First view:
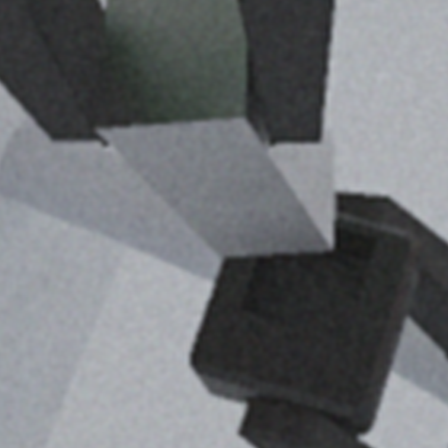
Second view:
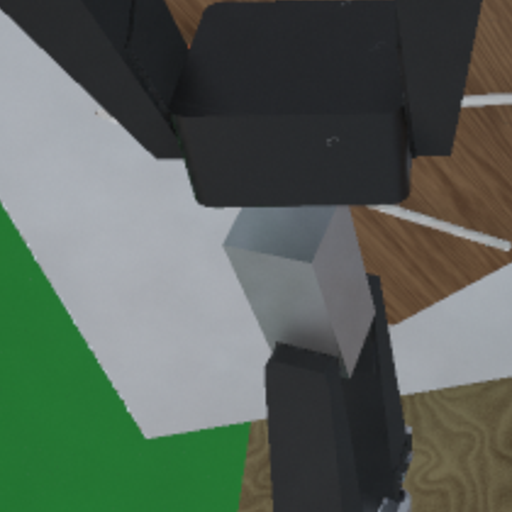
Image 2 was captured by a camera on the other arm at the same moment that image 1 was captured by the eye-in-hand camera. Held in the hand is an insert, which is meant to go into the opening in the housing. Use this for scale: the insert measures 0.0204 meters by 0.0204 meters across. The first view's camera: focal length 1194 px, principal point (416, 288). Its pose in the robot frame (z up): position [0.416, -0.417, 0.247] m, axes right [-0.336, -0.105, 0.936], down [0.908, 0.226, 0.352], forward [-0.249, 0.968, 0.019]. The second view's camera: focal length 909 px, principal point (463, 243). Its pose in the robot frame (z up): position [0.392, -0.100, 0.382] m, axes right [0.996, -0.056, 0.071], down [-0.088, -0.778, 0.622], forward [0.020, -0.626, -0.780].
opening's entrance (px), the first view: (309, 273)
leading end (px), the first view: (276, 198)
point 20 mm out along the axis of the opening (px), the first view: (302, 238)
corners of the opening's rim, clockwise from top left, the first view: (273, 209), (378, 238), (346, 340), (239, 310)
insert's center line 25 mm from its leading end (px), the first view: (234, 138)
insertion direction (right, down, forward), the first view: [-0.02, 0.30, 0.96]
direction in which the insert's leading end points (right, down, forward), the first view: [0.16, 0.30, 0.94]
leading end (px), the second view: (284, 216)
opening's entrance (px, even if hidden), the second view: (287, 147)
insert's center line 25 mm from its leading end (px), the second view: (306, 280)
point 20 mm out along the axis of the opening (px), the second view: (301, 222)
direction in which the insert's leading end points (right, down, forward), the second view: [-0.05, -0.58, -0.81]
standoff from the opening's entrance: 23.5 mm
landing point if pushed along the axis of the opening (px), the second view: (266, 129)
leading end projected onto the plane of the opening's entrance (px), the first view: (288, 243)

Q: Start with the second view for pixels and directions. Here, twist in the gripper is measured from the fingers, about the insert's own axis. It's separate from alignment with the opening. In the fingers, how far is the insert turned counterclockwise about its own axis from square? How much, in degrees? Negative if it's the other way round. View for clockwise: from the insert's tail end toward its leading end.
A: 0

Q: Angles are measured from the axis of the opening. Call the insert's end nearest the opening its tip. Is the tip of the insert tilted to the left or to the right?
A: The tip is tilted to the left.

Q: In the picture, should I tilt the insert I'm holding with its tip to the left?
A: No

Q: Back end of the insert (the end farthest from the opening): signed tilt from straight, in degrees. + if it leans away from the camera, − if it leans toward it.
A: 9°

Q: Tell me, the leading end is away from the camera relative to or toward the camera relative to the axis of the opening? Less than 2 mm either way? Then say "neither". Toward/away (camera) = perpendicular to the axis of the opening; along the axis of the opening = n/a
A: away

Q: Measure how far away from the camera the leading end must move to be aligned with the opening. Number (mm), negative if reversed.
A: -6.9

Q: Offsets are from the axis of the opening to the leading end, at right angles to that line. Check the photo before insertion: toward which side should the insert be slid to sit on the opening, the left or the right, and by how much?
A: The right, 3.2 mm

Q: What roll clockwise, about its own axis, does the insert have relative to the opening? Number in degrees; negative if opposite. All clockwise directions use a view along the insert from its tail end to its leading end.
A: -16

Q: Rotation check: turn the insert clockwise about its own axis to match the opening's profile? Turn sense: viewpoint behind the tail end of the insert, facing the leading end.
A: yes

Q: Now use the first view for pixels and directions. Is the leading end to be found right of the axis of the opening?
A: no

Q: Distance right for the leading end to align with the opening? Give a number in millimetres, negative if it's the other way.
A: 2.7
